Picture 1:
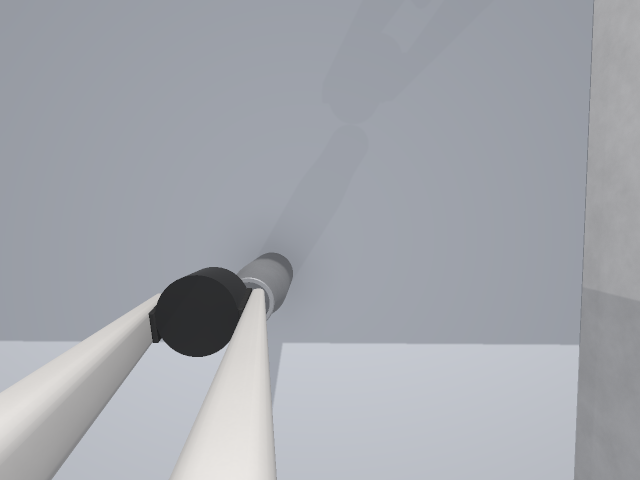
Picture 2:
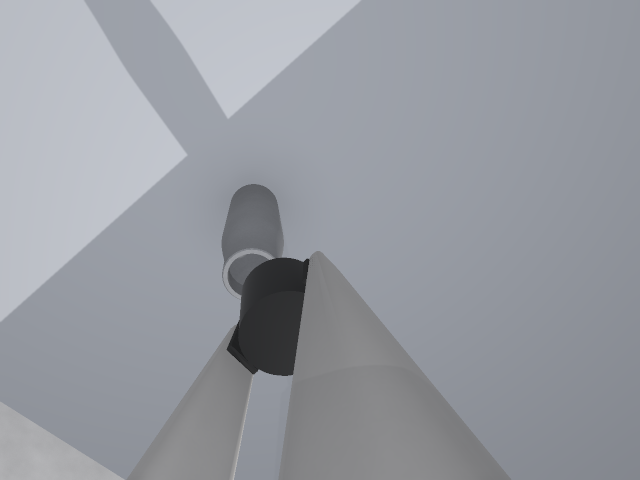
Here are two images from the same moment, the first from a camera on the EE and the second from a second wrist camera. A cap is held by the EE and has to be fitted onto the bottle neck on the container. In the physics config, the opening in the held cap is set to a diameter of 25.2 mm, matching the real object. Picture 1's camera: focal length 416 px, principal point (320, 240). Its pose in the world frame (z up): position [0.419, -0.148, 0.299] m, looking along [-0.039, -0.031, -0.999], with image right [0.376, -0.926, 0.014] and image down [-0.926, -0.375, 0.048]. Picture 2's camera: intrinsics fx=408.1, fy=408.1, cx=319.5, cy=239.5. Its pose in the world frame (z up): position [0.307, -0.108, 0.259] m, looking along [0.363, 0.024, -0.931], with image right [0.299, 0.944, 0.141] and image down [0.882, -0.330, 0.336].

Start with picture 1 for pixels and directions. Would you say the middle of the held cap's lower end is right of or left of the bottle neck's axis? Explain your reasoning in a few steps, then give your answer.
Leading end at (214, 301), bottle neck at (248, 303)
Gap along the axis ≈ 23.2 mm
Pushed straight on, it lands at (226, 292)
Its miss has a component of 22.0 px left
Scale that way ≈ 2.15 px/mm
Offset = 22.0 / 2.15 = 10.2 mm
Answer: Left
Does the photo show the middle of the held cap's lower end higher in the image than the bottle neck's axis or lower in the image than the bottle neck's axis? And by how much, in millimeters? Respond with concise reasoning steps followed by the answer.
Leading end at (214, 301), bottle neck at (248, 303)
Gap along the axis ≈ 23.2 mm
Pushed straight on, it lands at (226, 292)
Its miss has a component of 11.0 px up in the image
Scale that way ≈ 2.13 px/mm
Offset = 11.0 / 2.13 = 5.2 mm
Answer: Higher, 5.2 mm
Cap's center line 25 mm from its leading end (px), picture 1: (197, 315)
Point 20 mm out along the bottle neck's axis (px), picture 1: (241, 312)
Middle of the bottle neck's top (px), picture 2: (252, 276)
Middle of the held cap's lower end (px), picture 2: (282, 295)
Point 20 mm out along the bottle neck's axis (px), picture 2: (251, 299)
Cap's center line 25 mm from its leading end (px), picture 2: (287, 333)
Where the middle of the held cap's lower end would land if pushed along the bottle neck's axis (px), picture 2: (279, 268)
